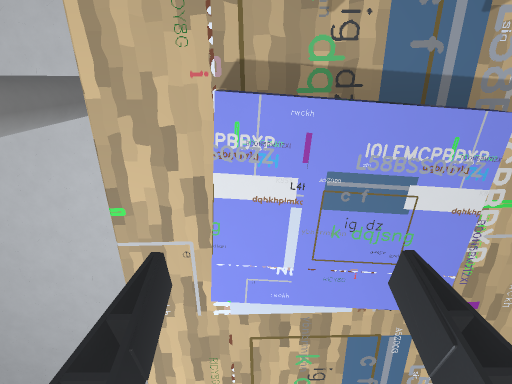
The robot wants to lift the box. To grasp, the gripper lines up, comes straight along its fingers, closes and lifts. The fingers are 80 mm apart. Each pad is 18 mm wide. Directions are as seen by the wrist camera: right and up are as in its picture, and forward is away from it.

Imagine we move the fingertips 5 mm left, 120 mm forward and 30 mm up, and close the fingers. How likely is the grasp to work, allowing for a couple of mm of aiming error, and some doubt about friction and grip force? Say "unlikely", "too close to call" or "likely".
unlikely

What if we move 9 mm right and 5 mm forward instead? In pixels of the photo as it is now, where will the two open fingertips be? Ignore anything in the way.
(196, 265) and (411, 263)

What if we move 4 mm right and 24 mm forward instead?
(193, 254) and (376, 253)

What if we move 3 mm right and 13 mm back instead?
(164, 280) and (422, 278)
